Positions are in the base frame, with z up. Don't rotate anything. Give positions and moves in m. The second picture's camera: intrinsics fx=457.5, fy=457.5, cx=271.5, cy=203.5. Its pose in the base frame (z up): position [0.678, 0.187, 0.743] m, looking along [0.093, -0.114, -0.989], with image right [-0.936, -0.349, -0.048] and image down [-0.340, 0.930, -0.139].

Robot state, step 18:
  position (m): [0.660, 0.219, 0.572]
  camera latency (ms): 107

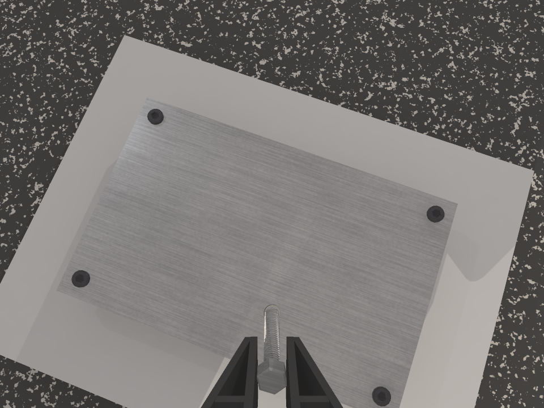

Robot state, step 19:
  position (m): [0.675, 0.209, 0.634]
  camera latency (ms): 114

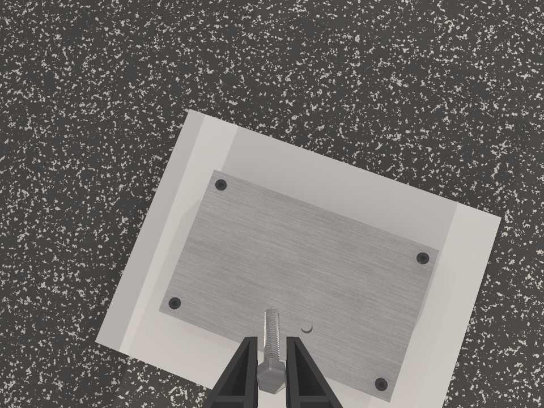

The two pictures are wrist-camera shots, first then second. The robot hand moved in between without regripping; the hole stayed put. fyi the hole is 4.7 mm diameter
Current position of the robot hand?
[0.675, 0.209, 0.634]
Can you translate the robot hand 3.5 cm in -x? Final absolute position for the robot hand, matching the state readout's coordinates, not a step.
[0.640, 0.209, 0.634]
